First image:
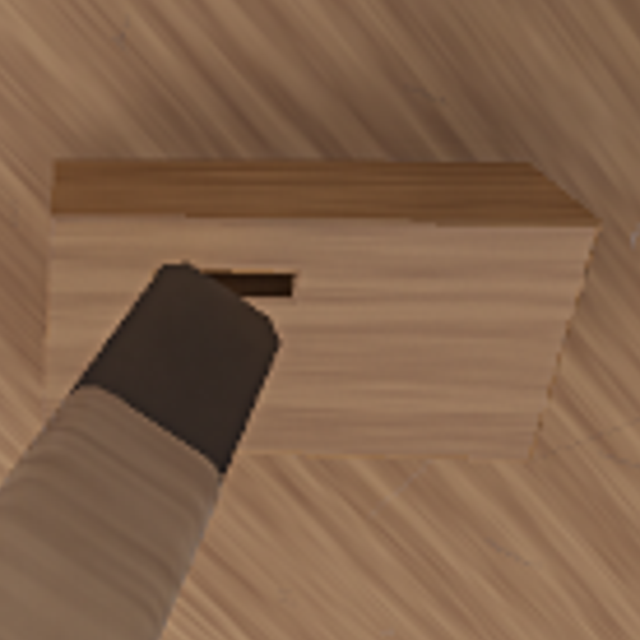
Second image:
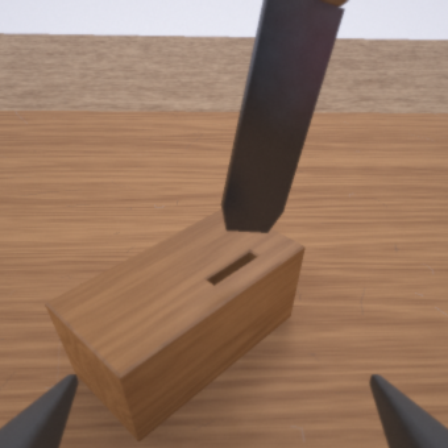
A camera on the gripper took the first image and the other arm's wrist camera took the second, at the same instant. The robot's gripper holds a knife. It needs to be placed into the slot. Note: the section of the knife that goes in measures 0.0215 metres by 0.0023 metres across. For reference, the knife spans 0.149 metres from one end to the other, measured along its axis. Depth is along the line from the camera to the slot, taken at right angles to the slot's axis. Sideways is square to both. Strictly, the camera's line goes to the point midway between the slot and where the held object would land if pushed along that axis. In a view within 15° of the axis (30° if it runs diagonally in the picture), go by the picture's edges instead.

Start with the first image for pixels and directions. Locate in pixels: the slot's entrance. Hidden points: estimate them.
[224, 285]
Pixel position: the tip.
[227, 293]
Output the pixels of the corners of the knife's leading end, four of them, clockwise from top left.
[189, 262], [269, 317], [265, 323], [185, 269]
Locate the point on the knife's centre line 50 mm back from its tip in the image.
[156, 418]
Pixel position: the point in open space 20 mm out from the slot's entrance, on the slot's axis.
[236, 326]
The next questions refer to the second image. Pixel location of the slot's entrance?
[232, 266]
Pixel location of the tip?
[247, 231]
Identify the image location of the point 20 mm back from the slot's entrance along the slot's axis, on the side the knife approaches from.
[235, 219]
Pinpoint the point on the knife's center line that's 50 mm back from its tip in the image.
[292, 54]
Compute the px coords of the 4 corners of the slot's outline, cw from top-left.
[206, 278], [249, 250], [258, 255], [214, 284]
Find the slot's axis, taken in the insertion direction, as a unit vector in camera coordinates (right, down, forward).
[-0.02, 0.68, 0.73]
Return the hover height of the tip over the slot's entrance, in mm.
16.5 mm
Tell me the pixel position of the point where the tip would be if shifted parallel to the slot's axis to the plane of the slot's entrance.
[244, 269]
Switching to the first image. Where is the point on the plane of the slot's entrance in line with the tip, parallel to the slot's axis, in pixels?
[217, 261]
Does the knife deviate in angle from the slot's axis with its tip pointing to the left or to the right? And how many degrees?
right, 15°
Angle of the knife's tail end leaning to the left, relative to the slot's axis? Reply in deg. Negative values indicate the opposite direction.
15
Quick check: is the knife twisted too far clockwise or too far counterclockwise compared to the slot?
clockwise
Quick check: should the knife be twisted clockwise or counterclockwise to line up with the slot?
counterclockwise
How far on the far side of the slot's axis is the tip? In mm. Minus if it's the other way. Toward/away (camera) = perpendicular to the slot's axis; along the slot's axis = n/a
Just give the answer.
-4.5
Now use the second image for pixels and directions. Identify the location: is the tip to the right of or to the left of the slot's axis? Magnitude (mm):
right, 4.2 mm
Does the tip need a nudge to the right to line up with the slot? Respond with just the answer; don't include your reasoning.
no
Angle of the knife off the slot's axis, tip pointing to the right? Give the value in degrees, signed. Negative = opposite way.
-10
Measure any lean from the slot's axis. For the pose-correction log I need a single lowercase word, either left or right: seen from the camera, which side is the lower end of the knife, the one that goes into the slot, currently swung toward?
left
